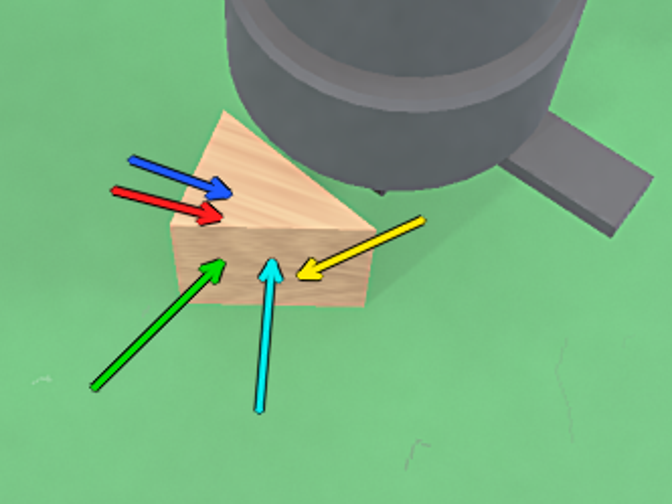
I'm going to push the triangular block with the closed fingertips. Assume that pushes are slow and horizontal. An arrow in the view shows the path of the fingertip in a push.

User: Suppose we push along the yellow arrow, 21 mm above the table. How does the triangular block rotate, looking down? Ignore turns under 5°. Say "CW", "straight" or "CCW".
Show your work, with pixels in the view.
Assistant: The push goes from (421, 220) to (301, 275).
In the view, it goes mostly left.
The center of mass is at (257, 230).
The push's line passes below the center of mass.
Pushing left, below the center of mass, turns it clockwise.
Answer: CW
